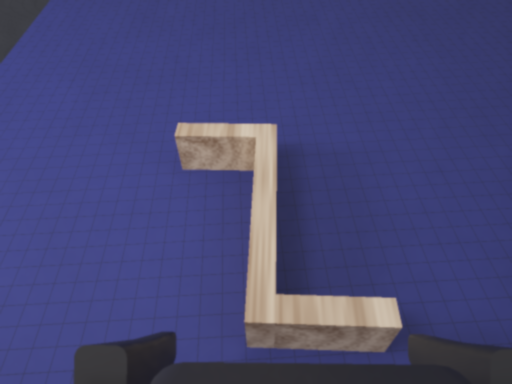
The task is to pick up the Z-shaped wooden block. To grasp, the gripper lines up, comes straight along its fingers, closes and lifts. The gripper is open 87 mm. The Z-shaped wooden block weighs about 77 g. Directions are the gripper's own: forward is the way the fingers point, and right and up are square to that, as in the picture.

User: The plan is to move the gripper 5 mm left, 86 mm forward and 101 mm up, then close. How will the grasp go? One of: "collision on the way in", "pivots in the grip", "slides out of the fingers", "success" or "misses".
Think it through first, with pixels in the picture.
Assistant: Open fingertips: [203, 126] and [344, 125]
Their height above the table: 60 mm
Way in: clear.
Between the pads: nothing. They close 29 mm short of it.
Answer: misses

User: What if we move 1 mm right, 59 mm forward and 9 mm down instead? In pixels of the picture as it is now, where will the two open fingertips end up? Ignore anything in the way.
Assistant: [205, 319] and [368, 320]

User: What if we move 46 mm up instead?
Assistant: [177, 224] and [407, 224]

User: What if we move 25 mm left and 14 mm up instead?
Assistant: [110, 308] and [339, 309]
